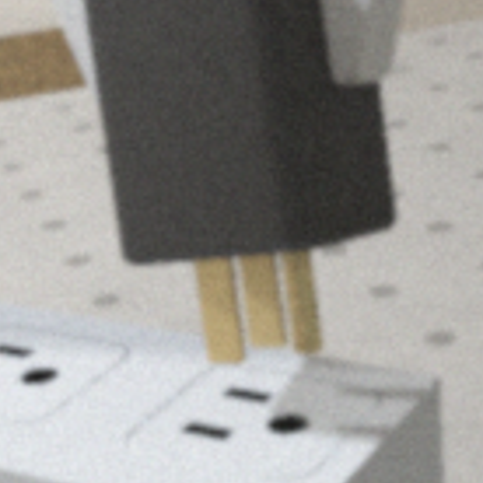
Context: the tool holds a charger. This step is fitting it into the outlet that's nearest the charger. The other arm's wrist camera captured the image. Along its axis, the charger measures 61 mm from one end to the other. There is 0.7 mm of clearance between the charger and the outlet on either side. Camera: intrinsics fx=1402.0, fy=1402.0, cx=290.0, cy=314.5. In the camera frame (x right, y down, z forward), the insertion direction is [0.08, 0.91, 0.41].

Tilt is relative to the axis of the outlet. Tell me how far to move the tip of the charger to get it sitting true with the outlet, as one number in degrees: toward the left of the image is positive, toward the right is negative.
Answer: 2°
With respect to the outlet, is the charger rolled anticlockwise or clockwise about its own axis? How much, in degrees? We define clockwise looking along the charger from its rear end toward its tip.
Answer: 0°
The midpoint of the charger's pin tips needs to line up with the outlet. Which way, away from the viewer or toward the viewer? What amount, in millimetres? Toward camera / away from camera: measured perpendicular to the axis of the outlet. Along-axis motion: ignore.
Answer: Toward, 2.3 mm
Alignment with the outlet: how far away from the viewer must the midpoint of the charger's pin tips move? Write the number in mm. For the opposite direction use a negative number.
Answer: -2.3
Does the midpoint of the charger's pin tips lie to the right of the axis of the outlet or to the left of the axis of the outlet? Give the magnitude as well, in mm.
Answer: Right, 4.3 mm
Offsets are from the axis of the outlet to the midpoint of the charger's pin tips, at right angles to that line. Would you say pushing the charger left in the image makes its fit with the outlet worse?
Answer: No
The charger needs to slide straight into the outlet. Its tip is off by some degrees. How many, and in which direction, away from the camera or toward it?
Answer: 17 degrees, toward the camera.
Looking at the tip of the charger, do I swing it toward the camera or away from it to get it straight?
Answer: Away
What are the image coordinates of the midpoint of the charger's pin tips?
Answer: (276,354)
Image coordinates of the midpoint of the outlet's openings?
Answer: (255,417)
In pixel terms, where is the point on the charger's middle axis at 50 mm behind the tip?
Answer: (232,33)
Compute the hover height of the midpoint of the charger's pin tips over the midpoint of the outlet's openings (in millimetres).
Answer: 9.7 mm
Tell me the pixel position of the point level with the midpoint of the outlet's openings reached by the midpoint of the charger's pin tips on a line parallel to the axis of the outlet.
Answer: (281,408)
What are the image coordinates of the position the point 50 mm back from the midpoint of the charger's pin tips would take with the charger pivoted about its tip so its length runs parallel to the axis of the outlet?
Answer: (247,39)
